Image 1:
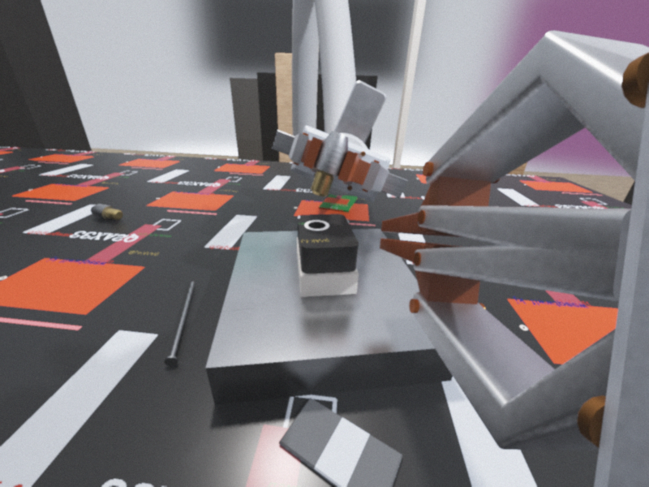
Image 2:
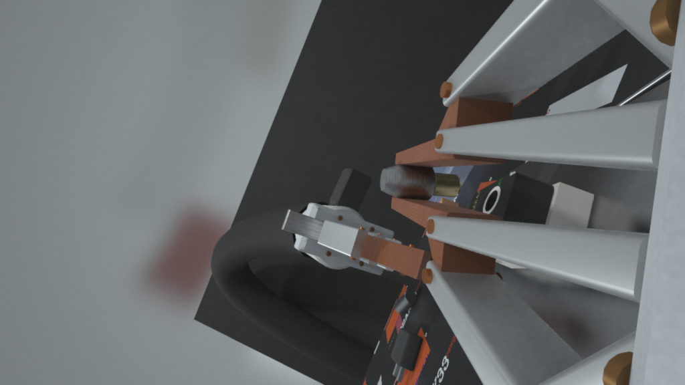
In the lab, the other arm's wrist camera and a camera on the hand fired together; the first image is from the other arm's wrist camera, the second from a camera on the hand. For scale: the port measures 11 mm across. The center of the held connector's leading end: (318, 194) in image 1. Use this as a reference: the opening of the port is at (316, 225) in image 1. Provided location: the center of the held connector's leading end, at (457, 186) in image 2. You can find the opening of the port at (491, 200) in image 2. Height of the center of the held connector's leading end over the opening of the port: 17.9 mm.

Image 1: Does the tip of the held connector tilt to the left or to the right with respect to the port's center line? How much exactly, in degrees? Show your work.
Tip at (318, 194)
30 mm back along its center line: (336, 144)
If it were straight, that would be at (319, 141)
The difference has a component of 17.4 px to the right
At about 1.81 px/mm, that's 17.4 / 1.81 = 9.6 mm
Its tail end leans asin(9.6 / 30) = 19° that way, so its tip points to the left
Answer: 19° left
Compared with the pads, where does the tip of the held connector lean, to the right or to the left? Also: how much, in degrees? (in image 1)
0°
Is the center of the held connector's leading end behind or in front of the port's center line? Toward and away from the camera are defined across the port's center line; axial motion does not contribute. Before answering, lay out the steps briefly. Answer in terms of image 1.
Image 1: tip at (318, 194), port at (316, 225)
Image 2: tip at (457, 186), port at (491, 200)
Let g be the gap along the axis, d the offset away from image 1's camera, and s the offset to the right in image 1
s ≈ 0.4 mm
In image 1 it looks 18.1 mm out along the axis: 0.91 g + 0.41 d = 18.1
In image 2 it looks 15.6 mm out along the axis: 0.95 g - 0.31 d - 0.08 s = 15.6
Solving: g = 17.9 mm, d = 4.4 mm
Answer: behind
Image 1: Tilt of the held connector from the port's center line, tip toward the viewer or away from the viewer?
toward
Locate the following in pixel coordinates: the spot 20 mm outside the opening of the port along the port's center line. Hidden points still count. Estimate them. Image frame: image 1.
(317, 193)
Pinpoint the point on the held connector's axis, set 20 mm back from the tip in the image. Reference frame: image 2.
(415, 182)
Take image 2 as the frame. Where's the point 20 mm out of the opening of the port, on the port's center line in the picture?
(450, 185)
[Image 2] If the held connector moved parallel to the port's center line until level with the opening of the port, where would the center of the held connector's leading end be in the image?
(495, 200)
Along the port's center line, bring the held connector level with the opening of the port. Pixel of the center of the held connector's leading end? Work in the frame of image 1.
(317, 222)
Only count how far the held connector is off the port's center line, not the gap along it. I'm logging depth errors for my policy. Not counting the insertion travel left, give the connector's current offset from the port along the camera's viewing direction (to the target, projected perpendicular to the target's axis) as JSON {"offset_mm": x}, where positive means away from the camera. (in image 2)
{"offset_mm": -4.2}
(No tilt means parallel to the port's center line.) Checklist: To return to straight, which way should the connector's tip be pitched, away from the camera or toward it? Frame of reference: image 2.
The tip should be pitched 16° toward the camera.
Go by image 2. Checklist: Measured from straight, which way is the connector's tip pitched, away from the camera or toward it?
The tip is pitched 16° away from the camera.
